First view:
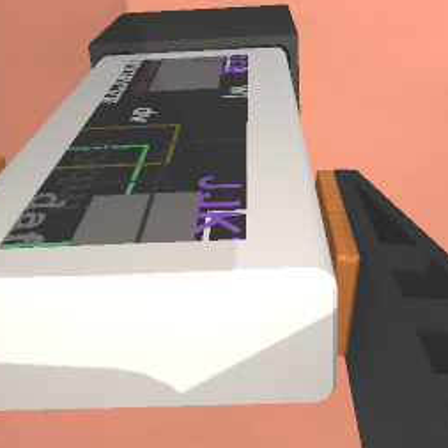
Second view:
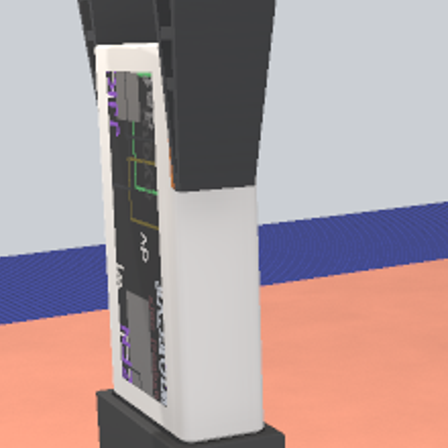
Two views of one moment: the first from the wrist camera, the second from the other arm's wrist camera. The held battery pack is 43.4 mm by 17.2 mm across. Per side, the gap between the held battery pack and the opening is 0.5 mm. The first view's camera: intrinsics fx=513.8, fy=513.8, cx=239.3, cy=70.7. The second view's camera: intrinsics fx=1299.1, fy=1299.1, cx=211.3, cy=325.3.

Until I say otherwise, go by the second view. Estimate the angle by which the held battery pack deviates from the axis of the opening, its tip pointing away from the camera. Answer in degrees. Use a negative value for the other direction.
0
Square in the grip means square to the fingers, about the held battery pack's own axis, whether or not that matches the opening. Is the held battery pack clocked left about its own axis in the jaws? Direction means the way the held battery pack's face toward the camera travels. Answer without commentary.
No
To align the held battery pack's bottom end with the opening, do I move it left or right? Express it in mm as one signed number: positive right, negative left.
0
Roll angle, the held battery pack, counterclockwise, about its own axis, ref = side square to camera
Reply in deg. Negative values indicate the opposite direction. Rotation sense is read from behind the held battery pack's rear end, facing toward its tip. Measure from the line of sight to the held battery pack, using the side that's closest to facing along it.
21
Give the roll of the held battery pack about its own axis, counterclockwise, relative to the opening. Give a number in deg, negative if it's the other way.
0
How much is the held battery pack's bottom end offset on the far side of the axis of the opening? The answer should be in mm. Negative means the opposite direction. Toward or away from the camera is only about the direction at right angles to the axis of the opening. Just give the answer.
0
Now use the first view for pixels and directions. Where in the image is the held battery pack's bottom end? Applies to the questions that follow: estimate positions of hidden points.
(194, 86)
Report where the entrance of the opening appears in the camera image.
(196, 85)
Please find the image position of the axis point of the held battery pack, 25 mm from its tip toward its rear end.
(181, 133)
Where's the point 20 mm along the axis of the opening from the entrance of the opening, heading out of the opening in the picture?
(186, 120)
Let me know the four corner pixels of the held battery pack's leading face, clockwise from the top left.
(100, 57), (283, 48), (285, 113), (110, 121)
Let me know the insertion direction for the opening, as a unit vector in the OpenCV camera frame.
[0.02, -0.32, 0.95]
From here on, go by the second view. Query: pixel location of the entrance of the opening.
(184, 410)
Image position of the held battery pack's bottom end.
(184, 409)
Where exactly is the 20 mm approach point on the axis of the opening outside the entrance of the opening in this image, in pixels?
(179, 315)
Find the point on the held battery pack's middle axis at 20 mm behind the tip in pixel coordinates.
(180, 314)
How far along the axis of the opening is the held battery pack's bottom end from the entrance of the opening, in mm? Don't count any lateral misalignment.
0 mm
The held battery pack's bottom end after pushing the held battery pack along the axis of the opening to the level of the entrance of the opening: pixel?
(184, 410)
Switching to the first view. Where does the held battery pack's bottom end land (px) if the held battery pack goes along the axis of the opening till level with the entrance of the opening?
(194, 85)
